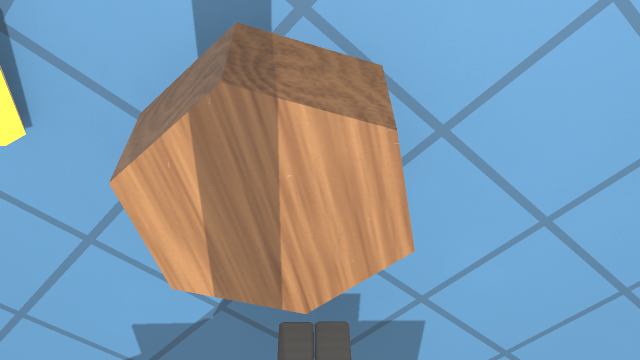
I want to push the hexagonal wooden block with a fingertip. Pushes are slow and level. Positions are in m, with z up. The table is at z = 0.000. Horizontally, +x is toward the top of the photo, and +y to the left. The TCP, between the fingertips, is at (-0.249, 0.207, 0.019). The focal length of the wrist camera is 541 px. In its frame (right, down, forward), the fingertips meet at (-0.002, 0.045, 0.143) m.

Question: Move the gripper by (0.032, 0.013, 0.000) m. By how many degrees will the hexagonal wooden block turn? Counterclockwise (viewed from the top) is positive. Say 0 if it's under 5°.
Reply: -9

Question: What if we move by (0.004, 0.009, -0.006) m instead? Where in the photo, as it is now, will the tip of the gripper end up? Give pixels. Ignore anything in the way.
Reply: (280, 320)

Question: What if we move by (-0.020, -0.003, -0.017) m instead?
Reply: (322, 338)
